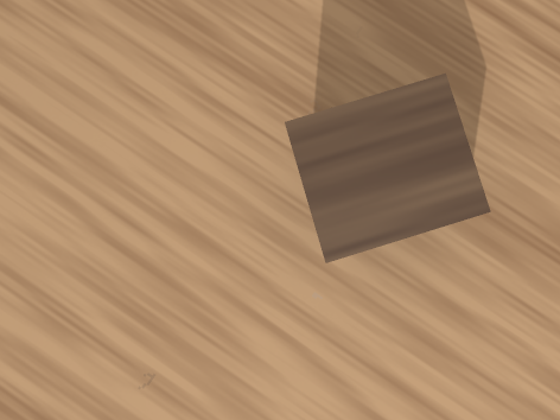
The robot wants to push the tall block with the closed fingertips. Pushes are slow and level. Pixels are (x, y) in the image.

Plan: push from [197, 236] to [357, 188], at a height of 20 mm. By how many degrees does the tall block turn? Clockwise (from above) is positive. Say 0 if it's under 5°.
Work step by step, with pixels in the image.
In the image, it goes mostly right.
The center of mass is at [386, 176].
The push's line passes through the center of mass.
Pushing right, through the center of mass, slides it with almost no turn.
Answer: 0
